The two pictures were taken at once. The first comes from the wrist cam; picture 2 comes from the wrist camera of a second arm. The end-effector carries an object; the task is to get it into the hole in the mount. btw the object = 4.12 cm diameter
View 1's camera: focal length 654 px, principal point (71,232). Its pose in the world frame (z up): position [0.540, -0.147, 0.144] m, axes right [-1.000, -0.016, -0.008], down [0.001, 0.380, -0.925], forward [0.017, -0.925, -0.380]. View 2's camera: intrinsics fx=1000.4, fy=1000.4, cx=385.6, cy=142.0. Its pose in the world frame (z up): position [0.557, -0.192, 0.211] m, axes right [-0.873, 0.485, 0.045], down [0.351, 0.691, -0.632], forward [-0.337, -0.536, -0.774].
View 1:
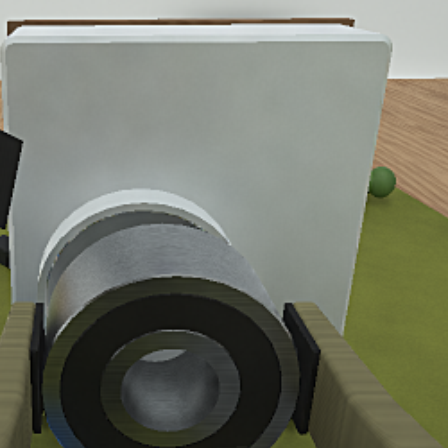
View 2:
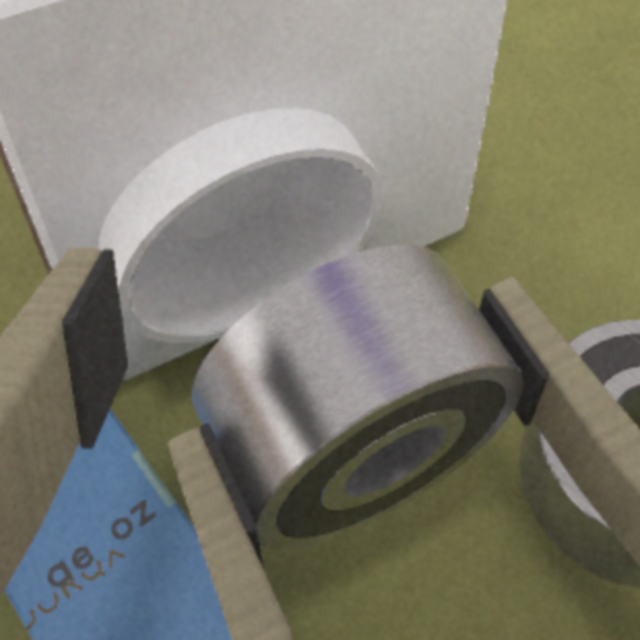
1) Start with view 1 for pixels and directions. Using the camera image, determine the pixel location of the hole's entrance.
(140,300)
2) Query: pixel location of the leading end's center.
(156,326)
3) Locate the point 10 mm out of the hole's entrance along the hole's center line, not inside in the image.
(144,323)
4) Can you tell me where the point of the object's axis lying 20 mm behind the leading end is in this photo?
(169,390)
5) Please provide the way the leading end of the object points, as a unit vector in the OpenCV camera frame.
[0.02, -0.38, 0.92]
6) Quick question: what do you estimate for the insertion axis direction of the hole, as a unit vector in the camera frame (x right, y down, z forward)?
[0.02, -0.38, 0.92]
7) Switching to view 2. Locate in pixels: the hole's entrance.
(258,252)
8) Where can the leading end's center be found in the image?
(326,340)
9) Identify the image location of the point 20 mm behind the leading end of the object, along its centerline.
(394,459)
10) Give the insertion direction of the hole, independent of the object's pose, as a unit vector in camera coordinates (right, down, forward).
[-0.49, -0.69, 0.54]
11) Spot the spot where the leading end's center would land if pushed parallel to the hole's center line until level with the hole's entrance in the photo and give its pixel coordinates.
(261,226)
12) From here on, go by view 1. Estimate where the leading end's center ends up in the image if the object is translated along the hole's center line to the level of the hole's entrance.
(146,273)
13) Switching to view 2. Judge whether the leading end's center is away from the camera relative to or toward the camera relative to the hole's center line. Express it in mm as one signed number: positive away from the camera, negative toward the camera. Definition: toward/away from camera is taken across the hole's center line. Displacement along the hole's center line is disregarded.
-6
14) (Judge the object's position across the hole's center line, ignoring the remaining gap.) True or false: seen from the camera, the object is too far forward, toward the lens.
True
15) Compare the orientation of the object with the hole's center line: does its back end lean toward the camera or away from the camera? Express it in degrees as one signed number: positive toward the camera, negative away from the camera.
0
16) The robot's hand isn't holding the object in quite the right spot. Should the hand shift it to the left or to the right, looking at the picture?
It should shift it to the left.
